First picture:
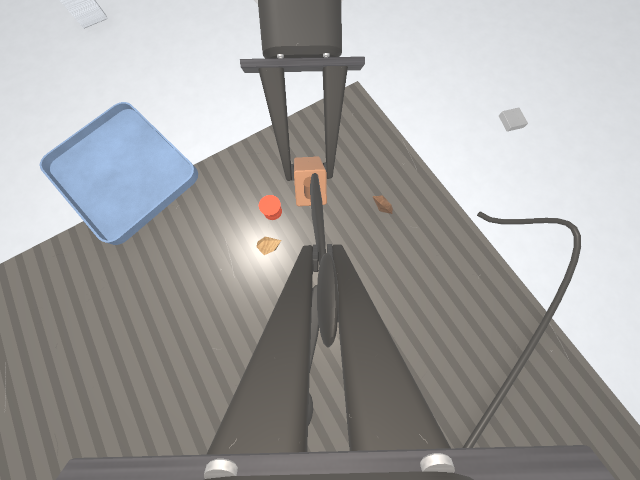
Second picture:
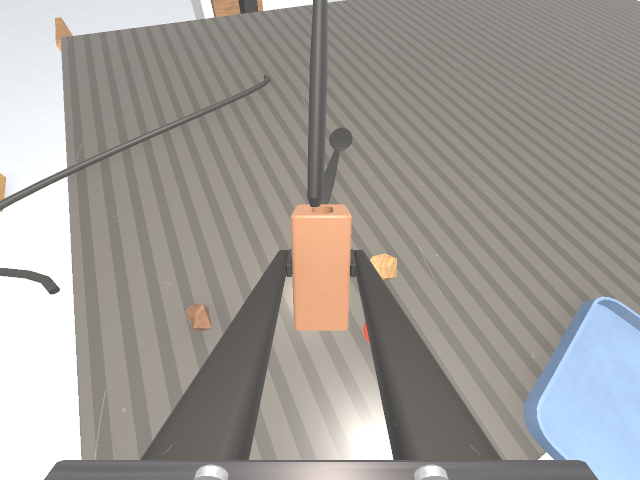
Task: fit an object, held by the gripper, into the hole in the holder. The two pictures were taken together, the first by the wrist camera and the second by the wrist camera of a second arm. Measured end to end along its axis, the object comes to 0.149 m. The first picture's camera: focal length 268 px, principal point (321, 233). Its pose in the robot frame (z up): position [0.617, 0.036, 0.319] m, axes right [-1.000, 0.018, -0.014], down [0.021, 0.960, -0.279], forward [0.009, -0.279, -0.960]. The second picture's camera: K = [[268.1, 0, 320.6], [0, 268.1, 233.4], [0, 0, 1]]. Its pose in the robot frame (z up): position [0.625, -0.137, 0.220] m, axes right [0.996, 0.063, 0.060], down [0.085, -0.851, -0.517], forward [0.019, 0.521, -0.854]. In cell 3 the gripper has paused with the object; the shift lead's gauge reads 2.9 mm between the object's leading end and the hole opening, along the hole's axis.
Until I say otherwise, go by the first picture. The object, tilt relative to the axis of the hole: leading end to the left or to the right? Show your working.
Leading end at (313, 180)
50 mm back along its center line: (316, 207)
If it were straight, that would be at (318, 201)
The difference has a component of 3.3 px to the left
At about 1.58 px/mm, that's 3.3 / 1.58 = 2.1 mm
Its back end leans asin(2.1 / 50) = 2° that way, so its leading end points to the right
So: Right
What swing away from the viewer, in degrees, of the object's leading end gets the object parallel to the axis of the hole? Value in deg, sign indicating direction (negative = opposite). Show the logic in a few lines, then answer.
Leading end at (313, 180)
50 mm back along its center line: (316, 207)
If it were straight, that would be at (318, 201)
The difference has a component of 5.4 px away from the viewer
At about 1.48 px/mm, that's 5.4 / 1.48 = 3.6 mm
Its back end leans asin(3.6 / 50) = 4° that way, so its leading end points toward the viewer
So: +4
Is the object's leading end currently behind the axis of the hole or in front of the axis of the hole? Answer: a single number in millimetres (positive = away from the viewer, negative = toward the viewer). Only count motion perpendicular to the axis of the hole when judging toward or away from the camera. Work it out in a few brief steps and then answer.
The first picture: leading end at (313, 180), hole at (310, 188)
The second picture: leading end at (315, 206), hole at (322, 209)
Let g be the gap along the axis, d the offset away from the first picture's camera, and s the offset to the right in the first picture
s ≈ 4.2 mm
In the first picture it looks -5.7 mm out along the axis: 0.29 g + 0.96 d - 0.03 s = -5.7
In the second picture it looks 1.5 mm out along the axis: 0.98 g + 0.18 d - 0.03 s = 1.5
Solving: g = 2.9 mm, d = -6.7 mm
So: -6.7
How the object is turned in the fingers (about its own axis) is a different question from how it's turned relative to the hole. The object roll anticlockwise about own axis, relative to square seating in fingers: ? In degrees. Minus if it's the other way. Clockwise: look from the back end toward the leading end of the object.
-11
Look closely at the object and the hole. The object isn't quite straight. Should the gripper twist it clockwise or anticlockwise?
anticlockwise
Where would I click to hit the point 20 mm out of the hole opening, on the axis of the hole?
(311, 196)
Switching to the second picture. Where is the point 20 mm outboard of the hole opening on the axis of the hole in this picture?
(322, 165)
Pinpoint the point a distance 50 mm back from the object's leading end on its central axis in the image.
(318, 81)
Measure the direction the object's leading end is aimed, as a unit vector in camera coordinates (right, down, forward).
[-0.03, 0.98, 0.19]
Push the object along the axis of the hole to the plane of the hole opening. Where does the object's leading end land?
(315, 212)
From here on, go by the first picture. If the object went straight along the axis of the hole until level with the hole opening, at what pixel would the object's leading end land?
(313, 179)
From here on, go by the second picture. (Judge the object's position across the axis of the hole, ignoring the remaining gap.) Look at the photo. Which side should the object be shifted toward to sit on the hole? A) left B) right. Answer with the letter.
B
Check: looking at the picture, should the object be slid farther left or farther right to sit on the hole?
Farther right
